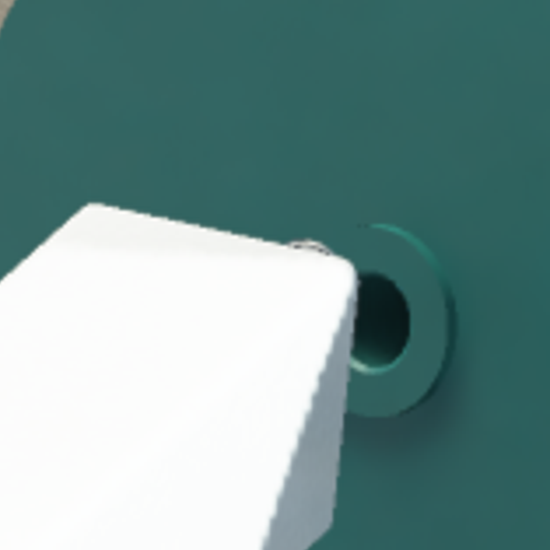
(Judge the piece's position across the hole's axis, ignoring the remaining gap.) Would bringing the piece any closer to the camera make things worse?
Yes

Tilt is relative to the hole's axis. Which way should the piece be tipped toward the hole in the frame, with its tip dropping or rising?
dropping

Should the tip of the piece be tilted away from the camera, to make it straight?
No

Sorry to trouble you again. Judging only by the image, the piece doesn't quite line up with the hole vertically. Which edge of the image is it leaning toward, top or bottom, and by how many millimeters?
Top, 4.1 mm
